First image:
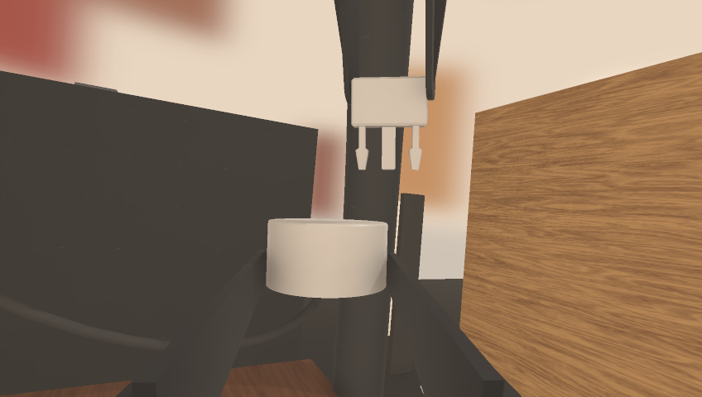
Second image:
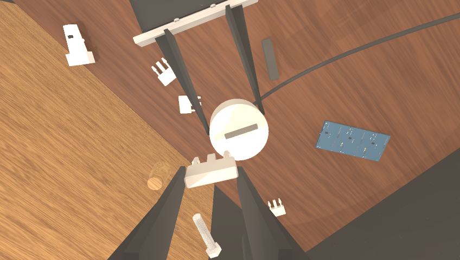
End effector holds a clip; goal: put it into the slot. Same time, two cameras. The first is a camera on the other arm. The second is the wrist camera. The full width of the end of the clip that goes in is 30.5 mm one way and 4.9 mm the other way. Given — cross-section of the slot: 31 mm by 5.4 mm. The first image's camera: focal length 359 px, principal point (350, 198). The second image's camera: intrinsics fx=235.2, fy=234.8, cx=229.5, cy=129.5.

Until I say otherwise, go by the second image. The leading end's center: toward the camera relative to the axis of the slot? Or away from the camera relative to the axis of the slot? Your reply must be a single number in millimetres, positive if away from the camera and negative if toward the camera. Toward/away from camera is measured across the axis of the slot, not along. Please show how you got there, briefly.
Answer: The second image: leading end at (211, 156), slot at (241, 131)
The first image: leading end at (388, 169), slot at (323, 221)
Let g be the gap along the axis, d the offset away from the second image's camera, and s the offset to the right in the second image
s ≈ -28.1 mm
In the second image it looks 10.6 mm out along the axis: 0.32 g + 0.93 d + 0.2 s = 10.6
In the first image it looks 24.6 mm out along the axis: 1.0 g + 0.04 d + 0.01 s = 24.6
Solving: g = 24.5 mm, d = 9.0 mm
So: 9.0
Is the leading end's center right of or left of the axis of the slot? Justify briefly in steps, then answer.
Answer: Leading end at (211, 156), slot at (241, 131)
Gap along the axis ≈ 24.5 mm
Pushed straight in, it lands at (212, 145)
Its miss has a component of 31.2 px left
Scale that way ≈ 1.11 px/mm
Offset = 31.2 / 1.11 = 28.1 mm
So: Left
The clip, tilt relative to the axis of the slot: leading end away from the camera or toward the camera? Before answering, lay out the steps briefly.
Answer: If it were straight, the clip would be seen about 24° from end-on
It's seen about 19° from end-on
Its tail end leans 24 - 19 = 5° toward the camera, so its leading end points away from the camera
So: Away
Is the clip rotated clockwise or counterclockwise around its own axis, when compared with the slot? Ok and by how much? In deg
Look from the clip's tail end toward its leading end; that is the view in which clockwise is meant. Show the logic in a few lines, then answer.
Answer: Across its leading end, its midline runs from (195, 160) to (228, 152)
Matched to the slot, that would run from (195, 162) to (228, 151)
So it's rolled about 7° clockwise
So: Clockwise, 7°
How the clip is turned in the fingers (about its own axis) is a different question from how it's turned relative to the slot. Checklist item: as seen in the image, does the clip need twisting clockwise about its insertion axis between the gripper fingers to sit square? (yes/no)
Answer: Yes
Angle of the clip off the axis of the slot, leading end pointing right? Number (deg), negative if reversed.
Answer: -1
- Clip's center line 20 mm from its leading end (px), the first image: (388, 126)
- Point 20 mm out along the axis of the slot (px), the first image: (324, 176)
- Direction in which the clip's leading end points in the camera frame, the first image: [-0.01, 1.00, 0.06]
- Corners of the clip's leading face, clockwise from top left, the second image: (194, 157), (227, 150), (229, 155), (195, 163)
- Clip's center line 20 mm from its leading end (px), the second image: (211, 165)
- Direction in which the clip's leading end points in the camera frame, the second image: [-0.07, -0.22, 0.97]
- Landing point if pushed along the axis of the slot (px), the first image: (386, 222)
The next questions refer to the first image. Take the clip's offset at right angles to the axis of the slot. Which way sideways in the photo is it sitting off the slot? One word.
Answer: right
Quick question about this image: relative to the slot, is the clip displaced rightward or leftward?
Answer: It's displaced rightward.
